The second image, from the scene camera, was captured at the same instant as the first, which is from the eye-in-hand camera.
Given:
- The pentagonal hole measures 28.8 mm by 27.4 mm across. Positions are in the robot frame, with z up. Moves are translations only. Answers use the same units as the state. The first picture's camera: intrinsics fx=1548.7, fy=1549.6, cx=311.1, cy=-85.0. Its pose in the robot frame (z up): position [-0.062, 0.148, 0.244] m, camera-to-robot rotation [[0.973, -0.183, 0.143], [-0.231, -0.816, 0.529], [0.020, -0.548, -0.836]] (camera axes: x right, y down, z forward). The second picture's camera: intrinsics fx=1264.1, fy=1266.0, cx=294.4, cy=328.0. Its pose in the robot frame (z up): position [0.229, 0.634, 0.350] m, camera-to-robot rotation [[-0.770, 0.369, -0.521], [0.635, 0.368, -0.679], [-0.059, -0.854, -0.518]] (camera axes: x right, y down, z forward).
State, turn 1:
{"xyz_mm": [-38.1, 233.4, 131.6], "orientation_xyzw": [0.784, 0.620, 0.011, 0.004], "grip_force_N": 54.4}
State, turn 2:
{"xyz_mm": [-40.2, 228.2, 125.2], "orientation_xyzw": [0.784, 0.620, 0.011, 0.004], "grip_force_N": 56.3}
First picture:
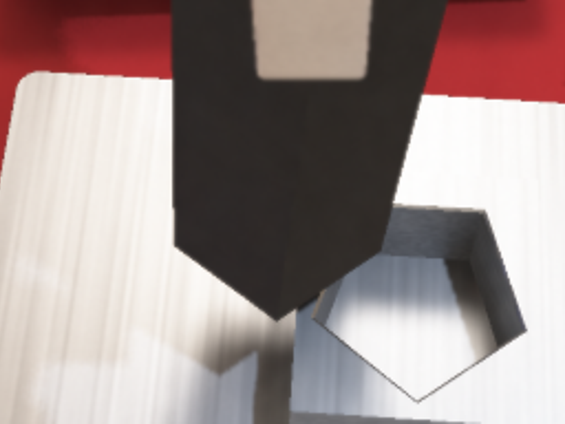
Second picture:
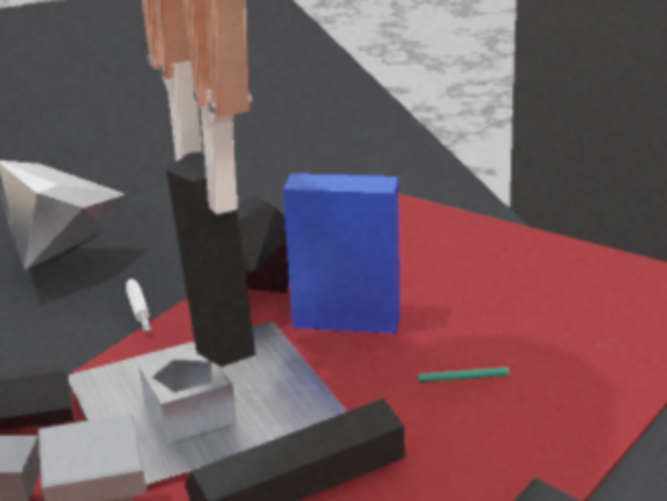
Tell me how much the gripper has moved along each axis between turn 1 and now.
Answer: [-2.1, -5.2, -6.4]
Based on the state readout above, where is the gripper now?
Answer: [-40.2, 228.2, 125.2]
